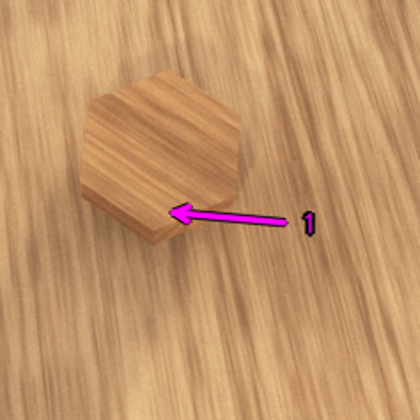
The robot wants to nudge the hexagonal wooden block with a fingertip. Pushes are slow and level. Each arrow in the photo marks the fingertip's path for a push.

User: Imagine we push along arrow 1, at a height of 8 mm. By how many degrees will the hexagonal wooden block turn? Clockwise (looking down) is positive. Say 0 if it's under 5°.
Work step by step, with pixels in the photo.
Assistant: The push goes from [284, 222] to [174, 212].
In the photo, it goes mostly left.
The center of mass is at [160, 156].
The push's line passes below the center of mass.
Pushing left, below the center of mass, turns it clockwise.
Answer: 26
